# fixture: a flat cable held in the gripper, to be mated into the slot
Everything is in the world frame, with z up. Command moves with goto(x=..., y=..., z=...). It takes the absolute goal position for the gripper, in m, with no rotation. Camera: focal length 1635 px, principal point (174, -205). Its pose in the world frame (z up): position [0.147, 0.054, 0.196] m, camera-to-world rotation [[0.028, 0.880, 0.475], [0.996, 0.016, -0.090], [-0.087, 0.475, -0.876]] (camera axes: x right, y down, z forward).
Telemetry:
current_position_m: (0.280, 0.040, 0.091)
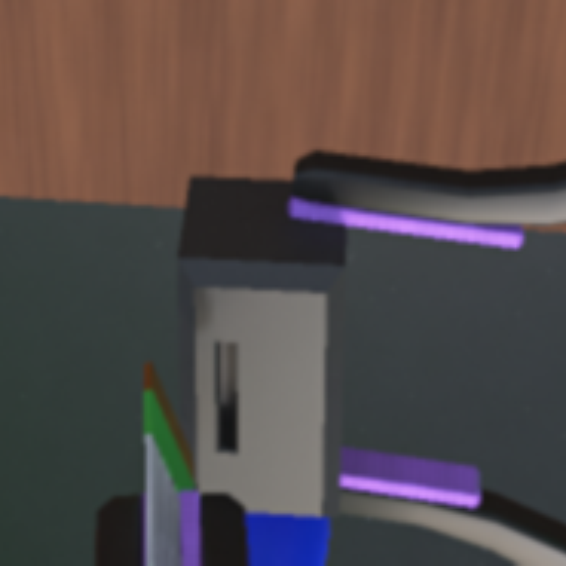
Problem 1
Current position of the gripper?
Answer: (0.280, 0.040, 0.091)
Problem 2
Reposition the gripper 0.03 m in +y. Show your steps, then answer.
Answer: Now at (0.280, 0.040, 0.091)
Move by (0.000, 0.030, 0.000)
x: 0.280 + 0.000 = 0.280
y: 0.040 + 0.030 = 0.070
z: 0.091 + 0.000 = 0.091
So: goto(x=0.280, y=0.070, z=0.091)
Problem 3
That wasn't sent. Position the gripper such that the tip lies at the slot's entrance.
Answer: goto(x=0.280, y=0.046, z=0.089)
